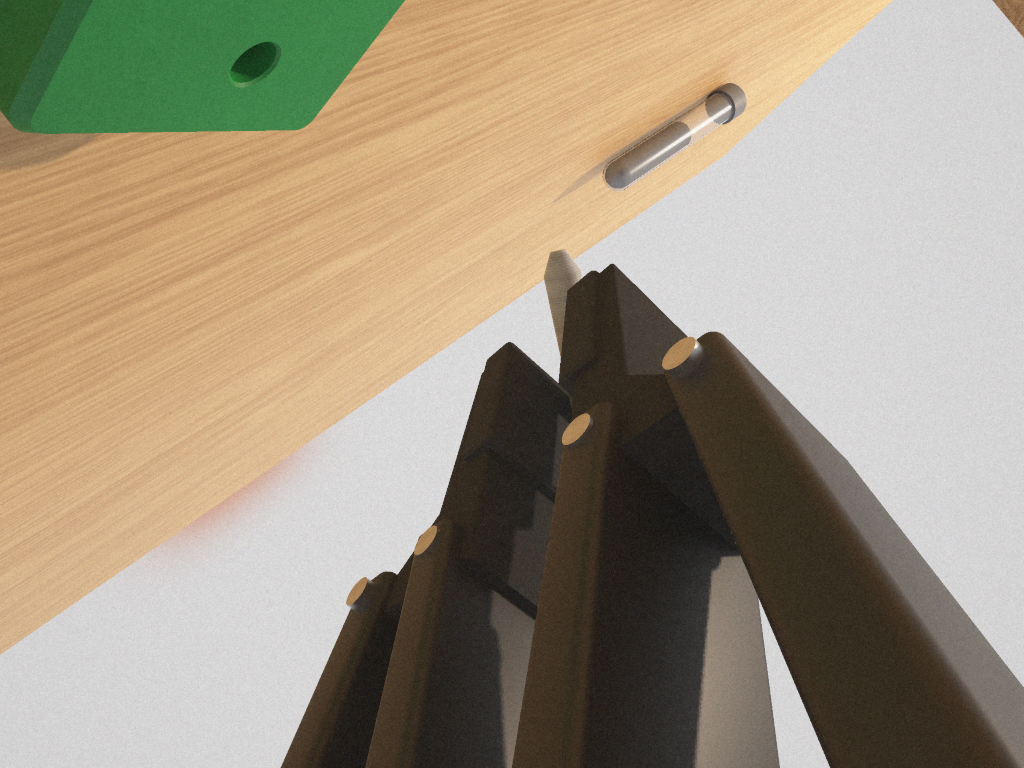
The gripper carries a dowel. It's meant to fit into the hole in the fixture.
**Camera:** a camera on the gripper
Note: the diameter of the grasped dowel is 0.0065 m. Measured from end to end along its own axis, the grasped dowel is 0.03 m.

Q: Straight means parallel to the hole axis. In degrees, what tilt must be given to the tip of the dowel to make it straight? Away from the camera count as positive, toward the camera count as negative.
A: +12.2°
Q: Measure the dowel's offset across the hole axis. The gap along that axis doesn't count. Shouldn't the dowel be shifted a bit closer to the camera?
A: Yes
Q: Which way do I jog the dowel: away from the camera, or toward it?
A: toward
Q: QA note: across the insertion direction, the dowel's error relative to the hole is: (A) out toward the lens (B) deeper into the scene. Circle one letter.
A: B
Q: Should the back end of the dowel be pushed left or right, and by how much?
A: Right, 26.6°
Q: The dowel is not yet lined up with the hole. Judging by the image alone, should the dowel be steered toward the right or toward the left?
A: Toward the left
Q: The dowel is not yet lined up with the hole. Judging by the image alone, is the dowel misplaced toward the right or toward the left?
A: Toward the right
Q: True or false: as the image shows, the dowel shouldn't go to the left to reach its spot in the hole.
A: False
